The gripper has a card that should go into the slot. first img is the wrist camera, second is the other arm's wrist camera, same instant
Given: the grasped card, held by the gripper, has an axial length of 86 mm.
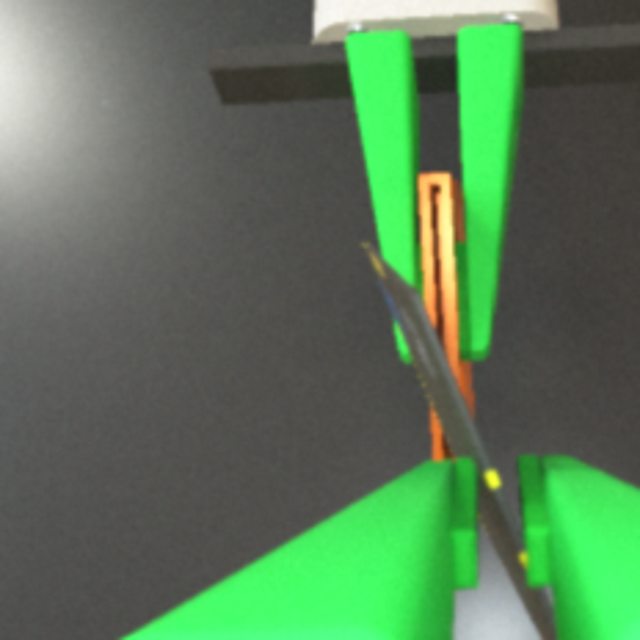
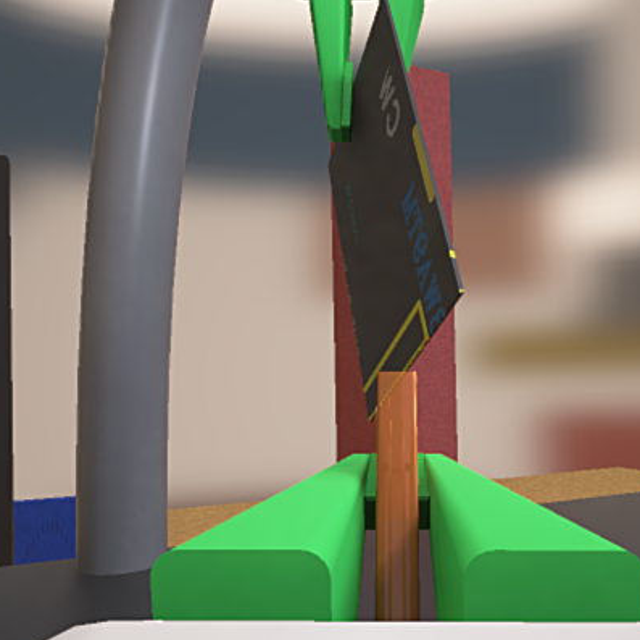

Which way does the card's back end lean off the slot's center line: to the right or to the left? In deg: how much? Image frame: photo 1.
10 degrees right
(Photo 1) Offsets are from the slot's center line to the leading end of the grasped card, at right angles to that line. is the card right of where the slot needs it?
no
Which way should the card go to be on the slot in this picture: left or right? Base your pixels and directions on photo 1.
right
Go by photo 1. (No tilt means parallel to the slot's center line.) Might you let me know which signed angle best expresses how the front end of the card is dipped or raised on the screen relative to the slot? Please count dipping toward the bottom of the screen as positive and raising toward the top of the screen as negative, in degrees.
-4°
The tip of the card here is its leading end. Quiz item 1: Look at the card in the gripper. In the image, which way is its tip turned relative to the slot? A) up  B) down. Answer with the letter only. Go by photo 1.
A
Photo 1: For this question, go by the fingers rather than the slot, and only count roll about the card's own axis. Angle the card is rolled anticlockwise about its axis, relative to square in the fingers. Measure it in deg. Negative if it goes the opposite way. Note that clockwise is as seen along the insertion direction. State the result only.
20
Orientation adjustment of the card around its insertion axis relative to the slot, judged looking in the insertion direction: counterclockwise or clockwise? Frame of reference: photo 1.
clockwise
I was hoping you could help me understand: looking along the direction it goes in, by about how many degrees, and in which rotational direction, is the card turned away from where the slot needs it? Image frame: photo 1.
20° counterclockwise
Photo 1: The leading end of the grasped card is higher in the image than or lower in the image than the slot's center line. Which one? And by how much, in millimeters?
8 mm lower
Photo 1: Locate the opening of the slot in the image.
[441, 330]
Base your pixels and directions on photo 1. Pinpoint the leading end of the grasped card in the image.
[425, 386]
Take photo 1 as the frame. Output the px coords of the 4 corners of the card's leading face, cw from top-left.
[365, 251], [370, 249], [483, 515], [479, 517]
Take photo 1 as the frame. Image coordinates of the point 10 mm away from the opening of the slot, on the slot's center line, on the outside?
[439, 334]
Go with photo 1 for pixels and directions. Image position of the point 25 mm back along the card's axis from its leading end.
[444, 417]
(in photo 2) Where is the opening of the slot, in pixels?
[396, 433]
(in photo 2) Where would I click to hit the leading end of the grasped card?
[408, 368]
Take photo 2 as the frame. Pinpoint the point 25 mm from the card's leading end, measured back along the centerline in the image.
[389, 271]
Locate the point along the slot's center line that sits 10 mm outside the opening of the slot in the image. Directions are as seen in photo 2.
[396, 383]
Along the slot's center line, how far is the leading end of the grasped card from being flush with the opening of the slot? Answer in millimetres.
17 mm
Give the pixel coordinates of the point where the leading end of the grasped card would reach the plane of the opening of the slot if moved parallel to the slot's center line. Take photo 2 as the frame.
[409, 445]
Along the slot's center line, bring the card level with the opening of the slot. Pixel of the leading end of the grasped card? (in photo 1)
[430, 375]
